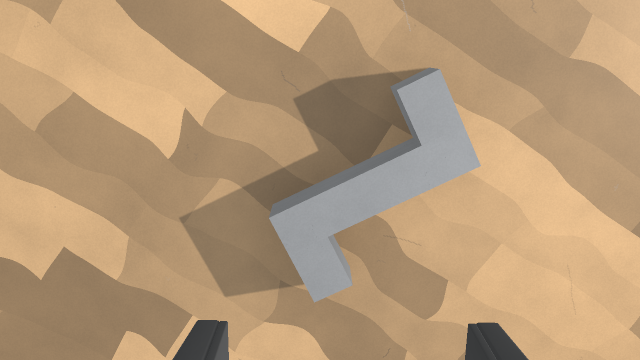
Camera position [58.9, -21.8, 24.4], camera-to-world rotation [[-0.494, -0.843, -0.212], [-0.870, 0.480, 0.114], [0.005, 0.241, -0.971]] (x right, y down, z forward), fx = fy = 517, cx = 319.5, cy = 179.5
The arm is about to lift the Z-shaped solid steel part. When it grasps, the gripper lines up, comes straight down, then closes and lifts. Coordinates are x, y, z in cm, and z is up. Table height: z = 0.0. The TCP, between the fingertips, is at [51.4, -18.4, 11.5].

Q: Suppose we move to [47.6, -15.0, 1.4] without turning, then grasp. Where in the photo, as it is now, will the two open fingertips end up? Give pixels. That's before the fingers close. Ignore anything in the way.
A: [245, 325] and [379, 327]

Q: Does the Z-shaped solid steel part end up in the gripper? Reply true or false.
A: false
